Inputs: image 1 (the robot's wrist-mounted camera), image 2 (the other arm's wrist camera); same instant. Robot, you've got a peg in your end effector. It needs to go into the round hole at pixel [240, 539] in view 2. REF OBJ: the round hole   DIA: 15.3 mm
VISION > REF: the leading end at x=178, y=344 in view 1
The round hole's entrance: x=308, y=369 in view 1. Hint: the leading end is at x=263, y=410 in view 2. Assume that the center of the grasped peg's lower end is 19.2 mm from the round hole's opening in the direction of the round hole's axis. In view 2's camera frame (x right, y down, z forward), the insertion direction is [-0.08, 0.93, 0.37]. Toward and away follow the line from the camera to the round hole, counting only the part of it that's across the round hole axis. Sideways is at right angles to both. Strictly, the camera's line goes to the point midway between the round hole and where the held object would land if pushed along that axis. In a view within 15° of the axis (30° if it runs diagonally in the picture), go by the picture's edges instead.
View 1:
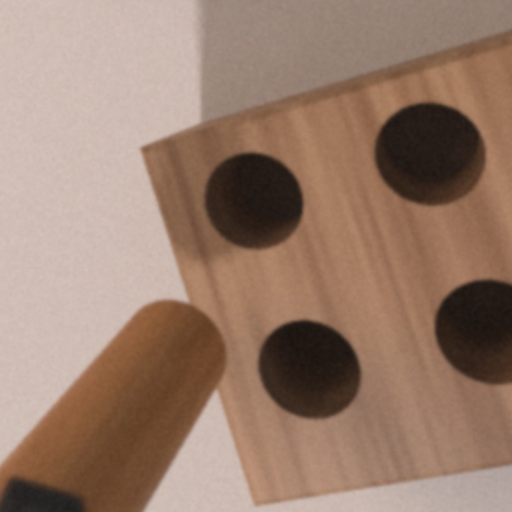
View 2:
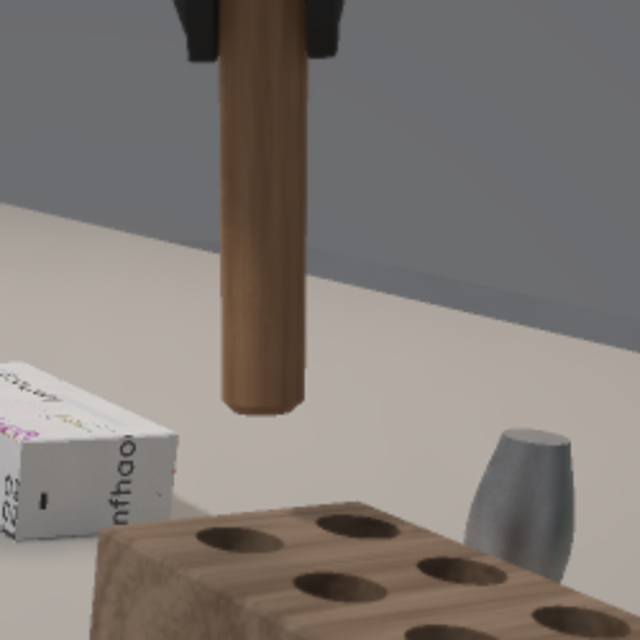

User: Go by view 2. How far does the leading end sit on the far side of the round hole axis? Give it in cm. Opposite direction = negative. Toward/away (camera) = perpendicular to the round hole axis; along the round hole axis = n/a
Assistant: 1.7
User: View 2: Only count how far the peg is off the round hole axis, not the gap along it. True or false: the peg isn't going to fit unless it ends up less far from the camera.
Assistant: True
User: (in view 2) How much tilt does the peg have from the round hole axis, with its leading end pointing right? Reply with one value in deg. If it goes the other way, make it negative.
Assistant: 7
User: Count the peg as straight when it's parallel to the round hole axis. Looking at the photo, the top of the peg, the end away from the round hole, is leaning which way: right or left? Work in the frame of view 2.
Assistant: left
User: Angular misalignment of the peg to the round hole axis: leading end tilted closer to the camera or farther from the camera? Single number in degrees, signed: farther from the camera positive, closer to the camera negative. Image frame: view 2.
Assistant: -1
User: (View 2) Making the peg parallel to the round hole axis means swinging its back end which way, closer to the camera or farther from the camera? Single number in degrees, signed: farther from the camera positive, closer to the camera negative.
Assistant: -1
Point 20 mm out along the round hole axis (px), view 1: x=292, y=412
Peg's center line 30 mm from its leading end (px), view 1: x=109, y=439
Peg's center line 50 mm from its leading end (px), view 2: x=263, y=115
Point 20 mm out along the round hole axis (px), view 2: x=253, y=426
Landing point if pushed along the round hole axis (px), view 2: x=250, y=514
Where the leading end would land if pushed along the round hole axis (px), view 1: x=205, y=311
